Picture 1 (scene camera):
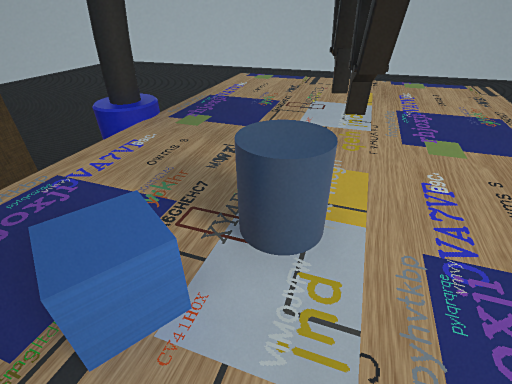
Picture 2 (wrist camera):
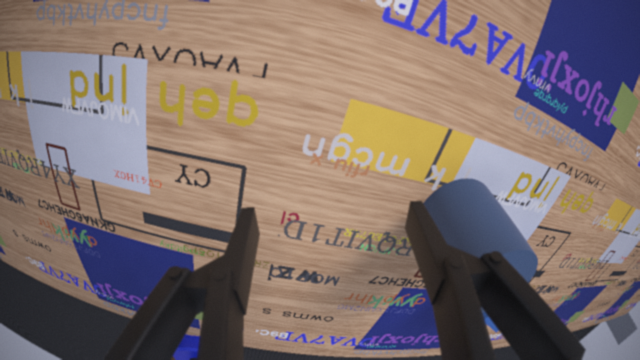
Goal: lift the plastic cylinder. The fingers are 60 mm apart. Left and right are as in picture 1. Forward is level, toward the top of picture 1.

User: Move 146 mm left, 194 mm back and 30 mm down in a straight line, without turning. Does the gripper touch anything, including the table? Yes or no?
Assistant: Yes
